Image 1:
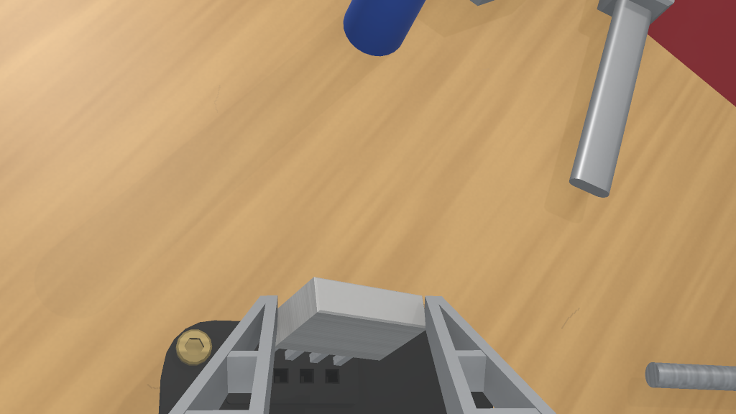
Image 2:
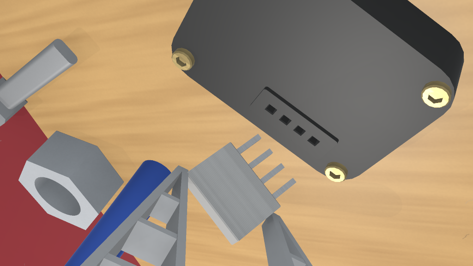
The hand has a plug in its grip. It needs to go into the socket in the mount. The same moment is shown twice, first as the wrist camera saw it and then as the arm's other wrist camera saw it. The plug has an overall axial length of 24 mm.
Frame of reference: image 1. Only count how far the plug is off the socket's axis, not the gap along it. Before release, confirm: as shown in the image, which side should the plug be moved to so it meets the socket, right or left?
Right

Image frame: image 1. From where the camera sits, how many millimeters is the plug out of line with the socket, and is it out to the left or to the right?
1.0 mm, to the left

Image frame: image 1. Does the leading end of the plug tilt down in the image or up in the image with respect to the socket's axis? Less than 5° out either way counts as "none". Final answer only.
down

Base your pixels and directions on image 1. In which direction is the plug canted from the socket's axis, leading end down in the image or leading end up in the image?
down

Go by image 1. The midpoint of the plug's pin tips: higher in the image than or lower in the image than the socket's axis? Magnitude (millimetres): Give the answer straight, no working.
higher, 1.7 mm

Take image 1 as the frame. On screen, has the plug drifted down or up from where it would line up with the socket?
Up

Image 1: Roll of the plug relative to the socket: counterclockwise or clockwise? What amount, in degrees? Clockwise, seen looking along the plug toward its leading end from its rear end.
0°

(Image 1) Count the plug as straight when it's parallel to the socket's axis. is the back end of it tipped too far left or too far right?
right

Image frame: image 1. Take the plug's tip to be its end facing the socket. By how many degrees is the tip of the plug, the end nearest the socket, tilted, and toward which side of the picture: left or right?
18° to the left

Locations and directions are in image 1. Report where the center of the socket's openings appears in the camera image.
[294, 375]

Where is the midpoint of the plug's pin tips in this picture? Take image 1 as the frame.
[301, 357]

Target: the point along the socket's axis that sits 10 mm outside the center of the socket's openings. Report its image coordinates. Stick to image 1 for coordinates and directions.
[303, 368]

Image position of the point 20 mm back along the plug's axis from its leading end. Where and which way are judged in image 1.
[359, 313]

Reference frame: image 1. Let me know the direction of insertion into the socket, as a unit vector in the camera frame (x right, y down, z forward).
[-0.26, 0.32, 0.91]

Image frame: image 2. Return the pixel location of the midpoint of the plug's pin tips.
[276, 158]

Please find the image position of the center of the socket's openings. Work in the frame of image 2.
[292, 125]

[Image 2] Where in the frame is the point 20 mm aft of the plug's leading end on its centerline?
[221, 200]

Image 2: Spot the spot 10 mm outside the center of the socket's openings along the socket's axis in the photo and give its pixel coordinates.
[279, 148]

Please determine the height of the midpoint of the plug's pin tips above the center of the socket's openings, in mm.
12.2 mm

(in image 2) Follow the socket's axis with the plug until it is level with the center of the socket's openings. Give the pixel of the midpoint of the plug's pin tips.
[291, 130]

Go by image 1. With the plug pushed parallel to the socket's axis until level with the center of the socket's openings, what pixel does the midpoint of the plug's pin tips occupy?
[289, 367]
